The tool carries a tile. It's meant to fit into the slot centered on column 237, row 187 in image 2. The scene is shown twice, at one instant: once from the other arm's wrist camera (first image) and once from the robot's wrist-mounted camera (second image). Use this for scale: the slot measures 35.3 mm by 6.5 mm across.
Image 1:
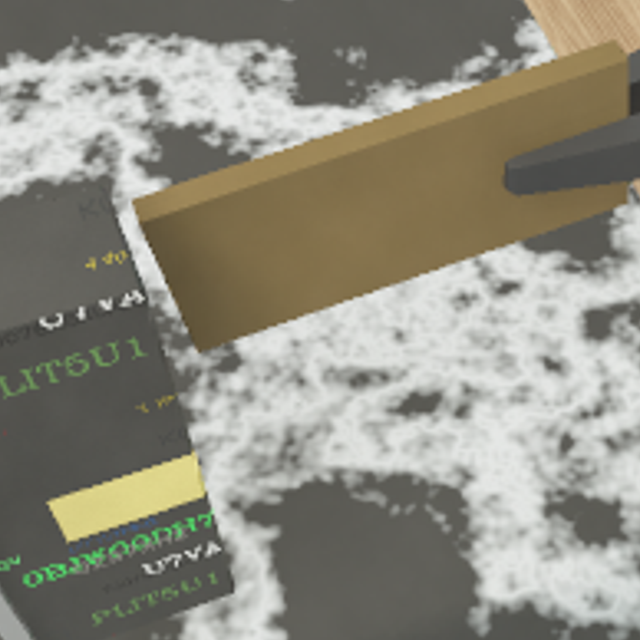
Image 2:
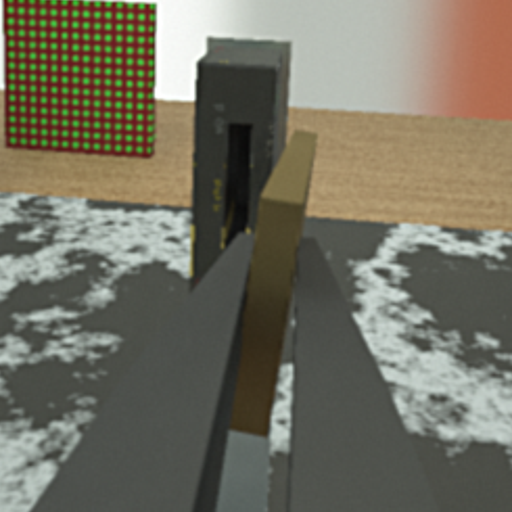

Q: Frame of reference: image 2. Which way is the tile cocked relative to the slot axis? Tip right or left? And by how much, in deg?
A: right, 3°
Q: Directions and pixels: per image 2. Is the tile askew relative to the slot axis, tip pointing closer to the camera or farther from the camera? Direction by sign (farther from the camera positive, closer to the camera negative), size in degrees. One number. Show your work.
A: Tip at [296, 196]
50 mm back along its center line: [283, 245]
If it were straight, that would be at [292, 273]
The difference has a component of 24.7 px closer to the camera
At about 4.77 px/mm, that's 24.7 / 4.77 = 5.2 mm
Its tail end leans asin(5.2 / 50) = 6° that way, so its tip points farther from the camera
So: 6
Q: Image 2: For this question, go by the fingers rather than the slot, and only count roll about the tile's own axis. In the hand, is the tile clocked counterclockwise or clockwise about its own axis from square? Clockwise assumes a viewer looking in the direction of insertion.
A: clockwise
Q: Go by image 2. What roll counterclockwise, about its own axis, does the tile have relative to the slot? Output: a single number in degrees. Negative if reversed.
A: -5
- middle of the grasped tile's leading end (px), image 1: [166, 281]
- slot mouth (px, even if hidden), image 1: [162, 358]
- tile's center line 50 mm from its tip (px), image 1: [424, 193]
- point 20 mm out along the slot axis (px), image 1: [271, 325]
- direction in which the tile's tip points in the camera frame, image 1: [-0.93, 0.35, -0.12]
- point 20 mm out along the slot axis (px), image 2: [230, 210]
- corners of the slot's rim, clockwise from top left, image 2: [228, 123], [252, 124], [246, 248], [223, 247]
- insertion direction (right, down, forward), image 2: [0.08, -0.18, 0.98]
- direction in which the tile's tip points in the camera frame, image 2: [0.12, -0.07, 0.99]
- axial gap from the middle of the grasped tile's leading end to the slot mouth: 5.5 mm
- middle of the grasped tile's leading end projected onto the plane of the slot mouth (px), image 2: [297, 190]
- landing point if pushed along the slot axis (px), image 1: [136, 289]
